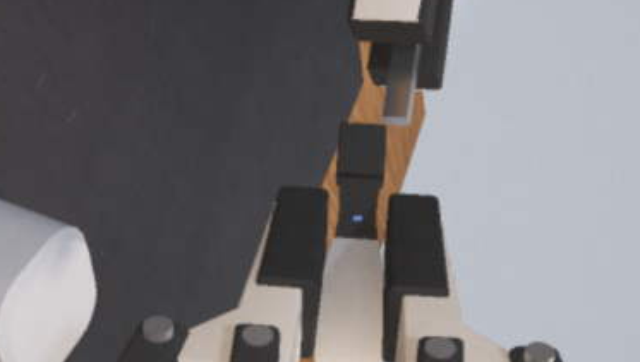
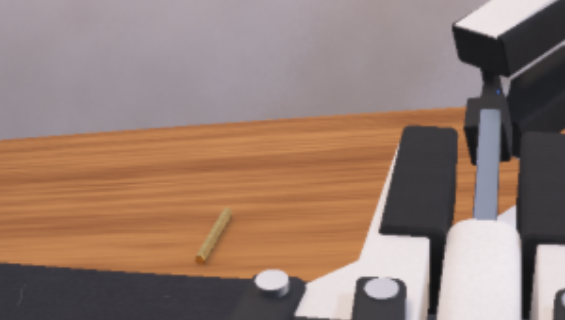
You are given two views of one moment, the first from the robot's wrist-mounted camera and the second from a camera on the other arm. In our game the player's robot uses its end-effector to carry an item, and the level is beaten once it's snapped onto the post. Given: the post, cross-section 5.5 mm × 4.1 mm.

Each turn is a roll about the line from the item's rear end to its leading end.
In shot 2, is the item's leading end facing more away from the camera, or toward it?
Toward
